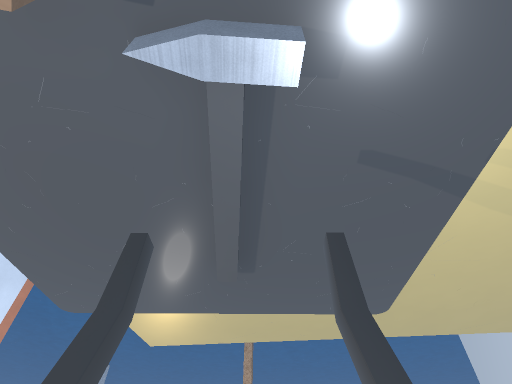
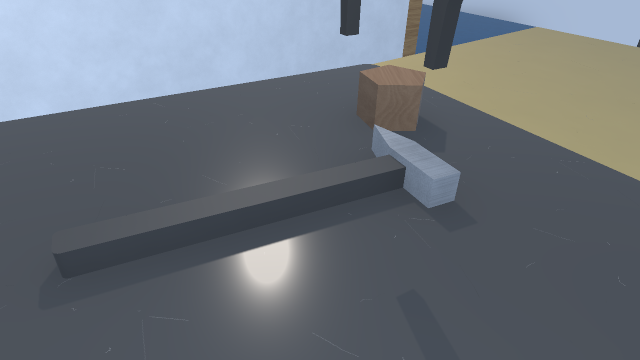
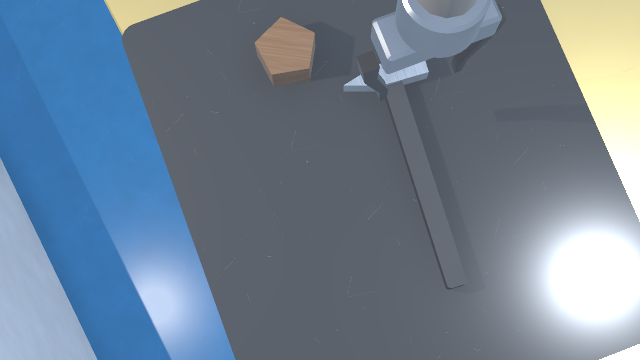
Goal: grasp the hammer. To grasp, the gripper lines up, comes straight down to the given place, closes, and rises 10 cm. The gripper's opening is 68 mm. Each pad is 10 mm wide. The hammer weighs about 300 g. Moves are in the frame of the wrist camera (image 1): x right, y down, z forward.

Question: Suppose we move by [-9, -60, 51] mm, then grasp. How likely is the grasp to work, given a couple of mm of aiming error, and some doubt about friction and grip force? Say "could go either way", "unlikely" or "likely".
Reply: unlikely
